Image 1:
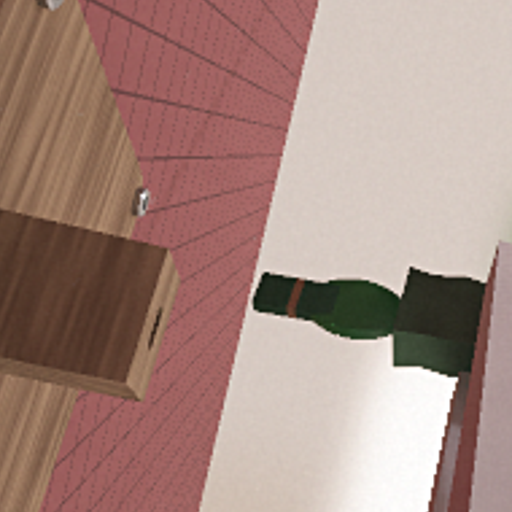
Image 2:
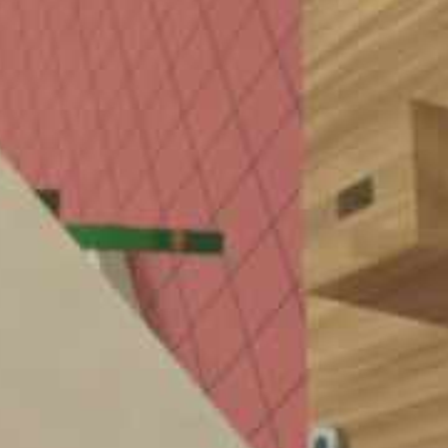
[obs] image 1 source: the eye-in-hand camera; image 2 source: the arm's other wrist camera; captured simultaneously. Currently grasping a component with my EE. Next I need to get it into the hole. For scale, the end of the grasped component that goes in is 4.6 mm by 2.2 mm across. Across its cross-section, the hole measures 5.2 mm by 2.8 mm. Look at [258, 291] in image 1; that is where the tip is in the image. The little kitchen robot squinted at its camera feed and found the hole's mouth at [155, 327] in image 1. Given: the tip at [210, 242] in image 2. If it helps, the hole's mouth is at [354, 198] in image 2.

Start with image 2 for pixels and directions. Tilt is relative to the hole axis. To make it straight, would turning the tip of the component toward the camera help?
Yes
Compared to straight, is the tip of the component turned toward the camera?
No
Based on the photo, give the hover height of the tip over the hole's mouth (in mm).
11
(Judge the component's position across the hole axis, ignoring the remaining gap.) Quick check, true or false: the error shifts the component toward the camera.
False
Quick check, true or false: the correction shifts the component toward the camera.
True
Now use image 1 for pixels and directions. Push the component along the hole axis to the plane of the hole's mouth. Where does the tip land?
[164, 269]
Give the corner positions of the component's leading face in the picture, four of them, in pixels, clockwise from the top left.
[263, 270], [265, 281], [253, 312], [251, 301]
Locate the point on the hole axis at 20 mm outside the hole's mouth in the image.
[322, 364]
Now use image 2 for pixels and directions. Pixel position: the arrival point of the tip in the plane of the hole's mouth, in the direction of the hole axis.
[316, 268]
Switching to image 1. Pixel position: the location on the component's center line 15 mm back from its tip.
[384, 313]
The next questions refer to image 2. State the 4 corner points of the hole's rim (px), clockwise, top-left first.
[336, 193], [372, 174], [373, 204], [337, 222]
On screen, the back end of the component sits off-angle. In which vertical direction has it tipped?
Down
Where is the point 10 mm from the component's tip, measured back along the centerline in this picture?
[110, 237]
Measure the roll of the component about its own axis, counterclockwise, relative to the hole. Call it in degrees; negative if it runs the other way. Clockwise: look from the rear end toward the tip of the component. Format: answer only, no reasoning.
-19
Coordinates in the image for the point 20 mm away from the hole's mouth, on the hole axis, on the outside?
[151, 147]
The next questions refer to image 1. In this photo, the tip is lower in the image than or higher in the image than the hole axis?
Higher
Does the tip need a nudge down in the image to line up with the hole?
Yes
